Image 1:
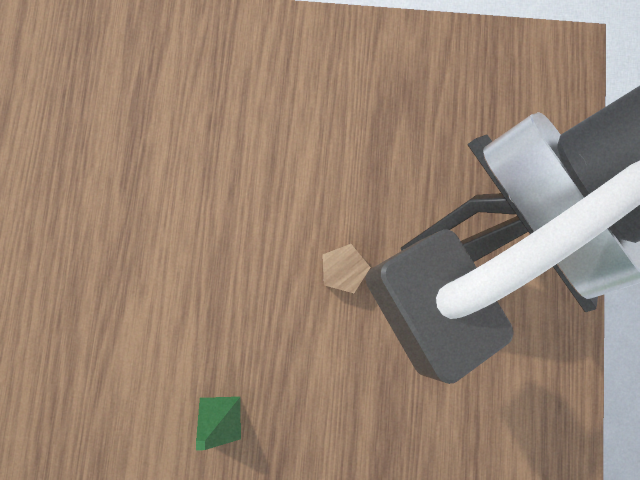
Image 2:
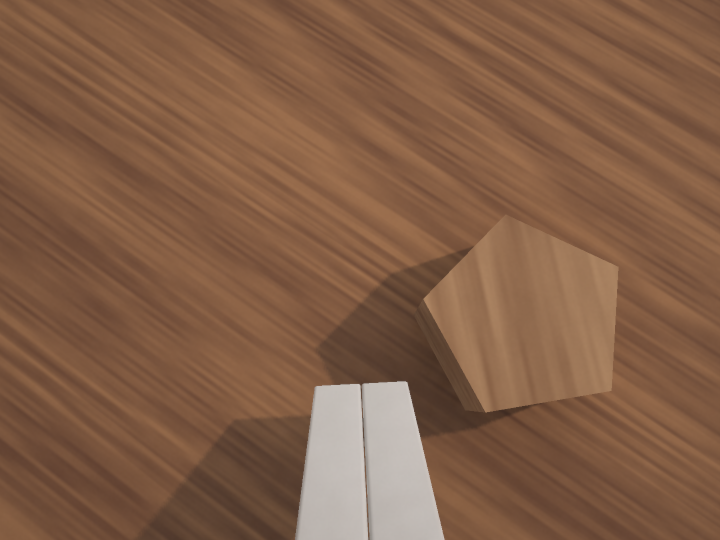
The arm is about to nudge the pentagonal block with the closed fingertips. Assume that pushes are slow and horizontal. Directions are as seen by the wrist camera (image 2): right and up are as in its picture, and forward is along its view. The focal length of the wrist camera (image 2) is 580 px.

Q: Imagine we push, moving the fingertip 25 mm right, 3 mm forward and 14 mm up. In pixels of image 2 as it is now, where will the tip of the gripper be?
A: [488, 333]

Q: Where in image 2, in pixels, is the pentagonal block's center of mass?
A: [514, 321]

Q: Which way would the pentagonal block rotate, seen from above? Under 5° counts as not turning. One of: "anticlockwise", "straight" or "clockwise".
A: straight

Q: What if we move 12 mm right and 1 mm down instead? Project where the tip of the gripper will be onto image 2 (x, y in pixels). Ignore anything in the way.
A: [424, 414]

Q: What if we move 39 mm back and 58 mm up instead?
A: [363, 29]

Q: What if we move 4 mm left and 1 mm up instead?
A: [341, 400]
